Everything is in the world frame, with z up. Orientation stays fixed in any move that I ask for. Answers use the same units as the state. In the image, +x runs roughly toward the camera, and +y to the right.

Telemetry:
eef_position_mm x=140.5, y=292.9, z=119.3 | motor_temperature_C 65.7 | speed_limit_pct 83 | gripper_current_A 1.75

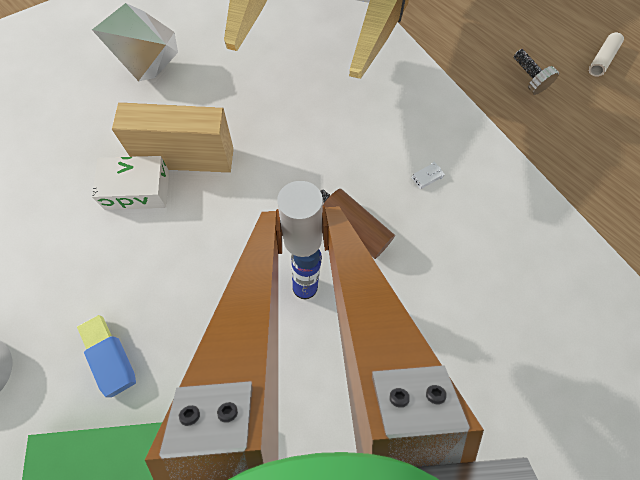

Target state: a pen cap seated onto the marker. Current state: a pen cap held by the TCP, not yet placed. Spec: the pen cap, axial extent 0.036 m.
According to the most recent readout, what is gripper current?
1.75 A
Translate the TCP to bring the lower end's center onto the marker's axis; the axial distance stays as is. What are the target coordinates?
x=137.3, y=295.0, z=119.3
